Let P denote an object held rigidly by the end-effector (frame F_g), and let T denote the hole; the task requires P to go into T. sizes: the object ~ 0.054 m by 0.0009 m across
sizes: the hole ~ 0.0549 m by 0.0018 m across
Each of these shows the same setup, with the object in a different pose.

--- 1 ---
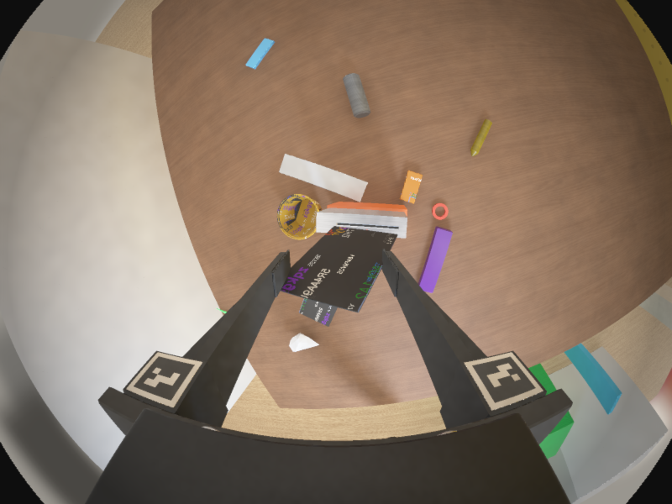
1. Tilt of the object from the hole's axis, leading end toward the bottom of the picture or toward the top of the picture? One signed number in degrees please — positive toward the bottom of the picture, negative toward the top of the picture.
-16
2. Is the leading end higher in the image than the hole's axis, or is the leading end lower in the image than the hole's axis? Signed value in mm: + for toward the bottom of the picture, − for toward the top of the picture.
-0.1
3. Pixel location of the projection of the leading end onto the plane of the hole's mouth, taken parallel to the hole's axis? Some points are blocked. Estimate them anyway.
(367, 225)
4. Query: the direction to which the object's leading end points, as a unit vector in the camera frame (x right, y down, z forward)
[0.43, -0.49, 0.76]

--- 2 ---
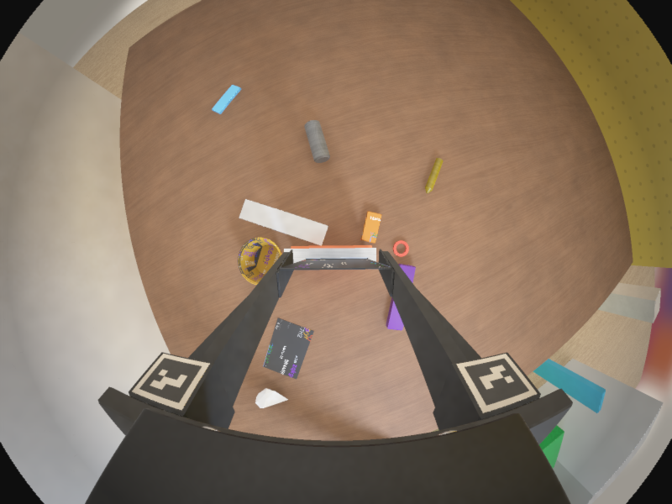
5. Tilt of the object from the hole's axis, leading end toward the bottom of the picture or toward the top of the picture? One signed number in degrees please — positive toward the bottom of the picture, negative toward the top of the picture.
0
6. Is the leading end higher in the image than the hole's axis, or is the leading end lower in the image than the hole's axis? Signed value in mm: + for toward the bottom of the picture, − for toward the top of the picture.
0.0
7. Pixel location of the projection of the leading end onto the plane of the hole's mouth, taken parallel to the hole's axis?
(336, 259)
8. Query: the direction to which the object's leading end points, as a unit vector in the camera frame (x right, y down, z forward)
[0.02, -0.01, 1.00]

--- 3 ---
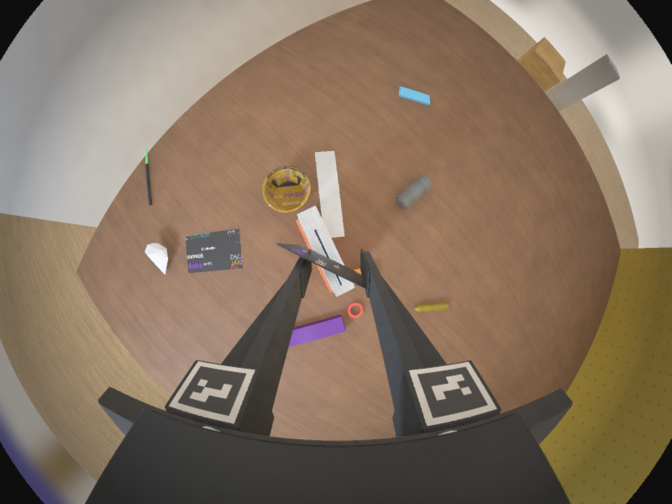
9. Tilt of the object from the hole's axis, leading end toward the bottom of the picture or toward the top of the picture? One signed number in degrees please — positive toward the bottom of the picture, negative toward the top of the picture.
-2
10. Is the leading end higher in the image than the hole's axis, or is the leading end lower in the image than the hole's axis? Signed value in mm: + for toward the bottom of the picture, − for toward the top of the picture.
1.8
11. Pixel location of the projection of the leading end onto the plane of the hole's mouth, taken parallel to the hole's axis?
(330, 259)
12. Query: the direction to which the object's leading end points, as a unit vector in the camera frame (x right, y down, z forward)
[0.02, -0.01, 1.00]

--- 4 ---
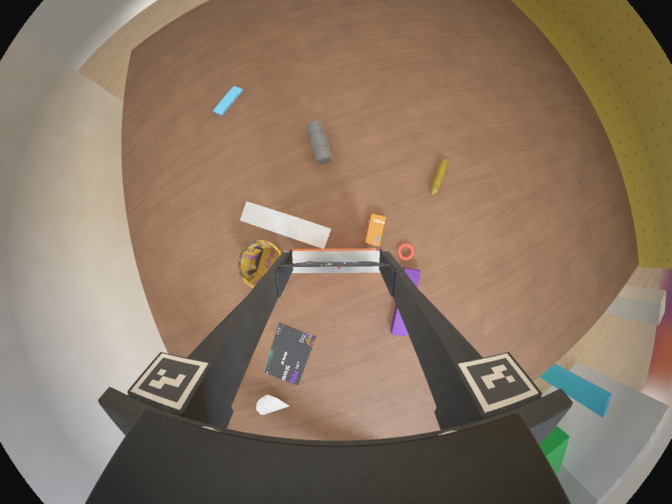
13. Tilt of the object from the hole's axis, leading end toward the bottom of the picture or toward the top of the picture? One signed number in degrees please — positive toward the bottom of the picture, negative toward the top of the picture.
1
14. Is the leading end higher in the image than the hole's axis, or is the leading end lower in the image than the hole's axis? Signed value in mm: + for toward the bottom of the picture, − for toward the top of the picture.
-0.4
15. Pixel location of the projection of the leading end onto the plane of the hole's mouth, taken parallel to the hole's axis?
(339, 262)
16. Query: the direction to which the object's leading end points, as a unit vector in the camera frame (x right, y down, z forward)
[0.05, 0.02, 1.00]

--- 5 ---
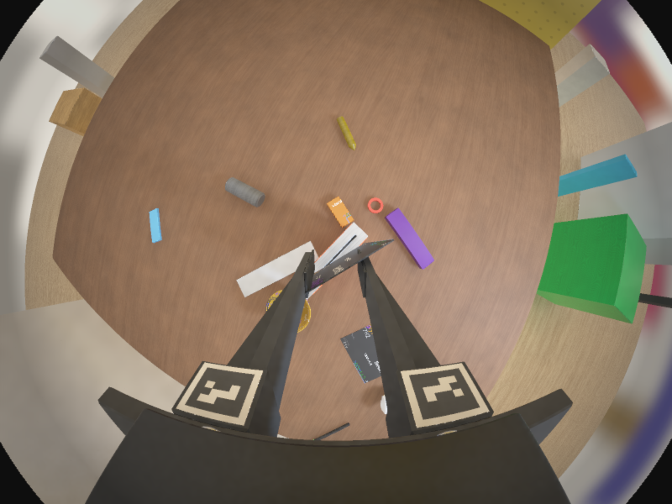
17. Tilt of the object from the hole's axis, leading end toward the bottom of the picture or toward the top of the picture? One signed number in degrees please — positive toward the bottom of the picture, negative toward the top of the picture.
0
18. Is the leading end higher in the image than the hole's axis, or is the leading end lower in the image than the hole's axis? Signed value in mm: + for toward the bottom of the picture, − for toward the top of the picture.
2.0
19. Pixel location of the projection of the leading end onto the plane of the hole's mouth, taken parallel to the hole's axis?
(337, 259)
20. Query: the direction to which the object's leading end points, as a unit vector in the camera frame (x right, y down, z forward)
[-0.05, -0.01, 1.00]

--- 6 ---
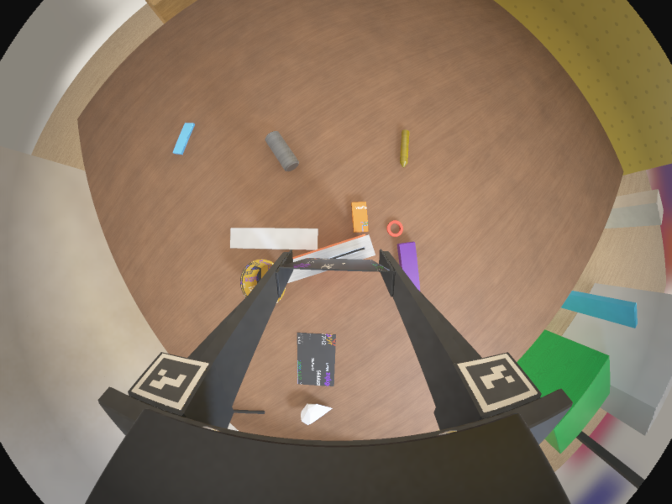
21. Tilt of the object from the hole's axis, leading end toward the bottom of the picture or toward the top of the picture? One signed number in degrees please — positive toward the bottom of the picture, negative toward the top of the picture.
-1
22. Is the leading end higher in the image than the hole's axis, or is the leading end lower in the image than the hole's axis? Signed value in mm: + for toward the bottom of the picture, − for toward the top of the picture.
0.8
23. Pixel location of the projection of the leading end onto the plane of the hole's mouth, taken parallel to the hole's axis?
(339, 258)
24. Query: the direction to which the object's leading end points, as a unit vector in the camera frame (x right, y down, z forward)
[0.05, -0.03, 1.00]

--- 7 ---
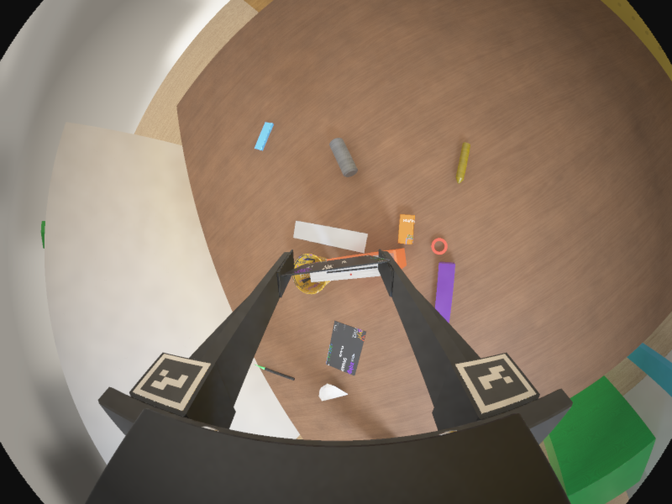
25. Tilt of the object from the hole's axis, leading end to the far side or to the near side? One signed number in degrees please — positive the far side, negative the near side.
25
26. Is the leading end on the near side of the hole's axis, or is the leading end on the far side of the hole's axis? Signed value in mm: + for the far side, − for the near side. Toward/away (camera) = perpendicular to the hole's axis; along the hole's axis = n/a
-5.6
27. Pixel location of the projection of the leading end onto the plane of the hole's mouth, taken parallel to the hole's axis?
(352, 256)
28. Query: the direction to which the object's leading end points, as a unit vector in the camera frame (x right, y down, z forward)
[0.02, -0.01, 1.00]
